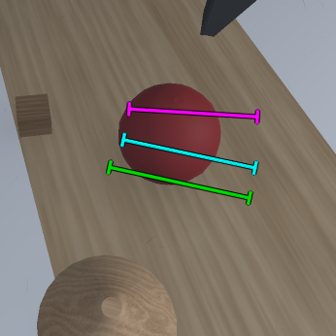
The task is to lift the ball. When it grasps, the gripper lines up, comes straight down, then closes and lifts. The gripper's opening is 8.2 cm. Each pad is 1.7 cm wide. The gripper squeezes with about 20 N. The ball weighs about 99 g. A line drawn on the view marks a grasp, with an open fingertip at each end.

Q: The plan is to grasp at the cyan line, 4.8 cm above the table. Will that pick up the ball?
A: No.
